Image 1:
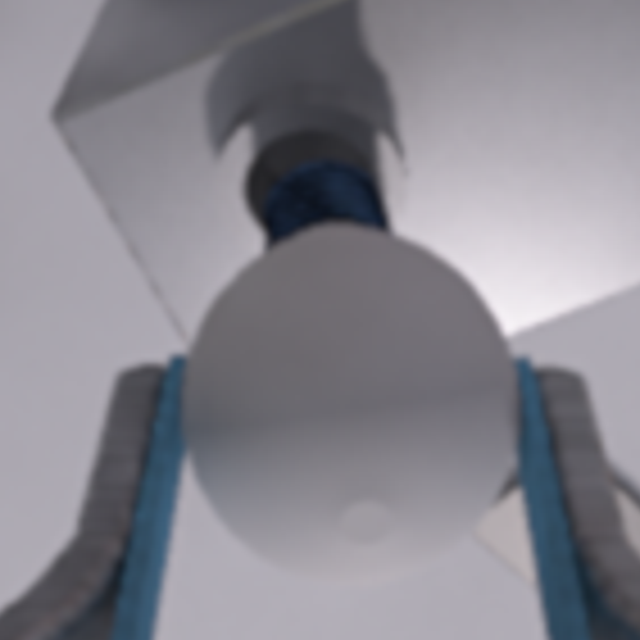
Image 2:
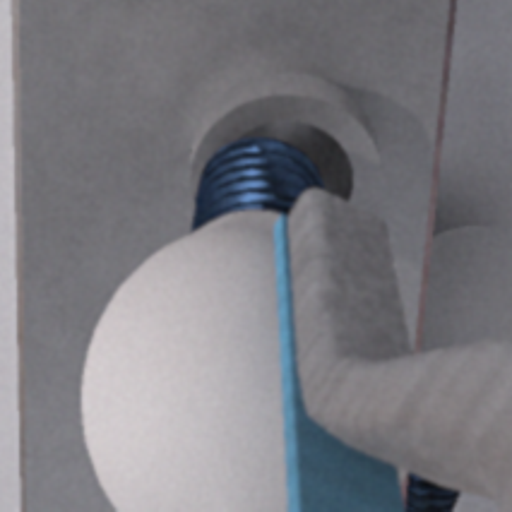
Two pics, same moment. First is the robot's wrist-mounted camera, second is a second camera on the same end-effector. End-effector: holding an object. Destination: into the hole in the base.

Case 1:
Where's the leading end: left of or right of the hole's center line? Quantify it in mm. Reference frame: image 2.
Left, 2.4 mm
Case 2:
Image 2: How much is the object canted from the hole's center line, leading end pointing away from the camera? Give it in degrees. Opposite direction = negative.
-4
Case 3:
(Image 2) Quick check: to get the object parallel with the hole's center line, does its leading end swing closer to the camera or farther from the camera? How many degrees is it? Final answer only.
Farther, 4°
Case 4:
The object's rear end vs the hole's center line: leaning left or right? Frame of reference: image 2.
Left
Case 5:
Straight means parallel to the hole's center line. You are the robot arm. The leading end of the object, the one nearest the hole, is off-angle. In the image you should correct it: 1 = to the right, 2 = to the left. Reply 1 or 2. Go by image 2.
2
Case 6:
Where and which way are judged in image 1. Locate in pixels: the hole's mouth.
[310, 190]
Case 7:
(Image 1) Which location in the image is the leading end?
[325, 212]
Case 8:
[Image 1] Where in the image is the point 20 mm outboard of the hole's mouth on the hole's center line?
[303, 316]
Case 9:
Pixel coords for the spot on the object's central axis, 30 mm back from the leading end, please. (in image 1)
[353, 428]
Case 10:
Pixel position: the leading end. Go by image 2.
[260, 187]
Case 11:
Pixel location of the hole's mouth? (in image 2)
[286, 181]
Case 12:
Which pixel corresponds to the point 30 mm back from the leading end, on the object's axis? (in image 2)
[248, 426]
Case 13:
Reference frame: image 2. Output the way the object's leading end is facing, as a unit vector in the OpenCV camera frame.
[0.06, -0.40, 0.91]
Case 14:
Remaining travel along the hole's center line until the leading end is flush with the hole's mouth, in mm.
0.6 mm
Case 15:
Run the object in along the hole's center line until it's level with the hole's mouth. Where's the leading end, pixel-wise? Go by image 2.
[260, 184]
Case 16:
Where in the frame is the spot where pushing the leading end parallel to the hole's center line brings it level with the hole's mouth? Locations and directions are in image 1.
[325, 209]
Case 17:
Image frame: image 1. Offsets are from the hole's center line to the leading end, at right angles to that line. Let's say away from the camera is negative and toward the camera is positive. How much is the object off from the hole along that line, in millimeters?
-1.9 mm
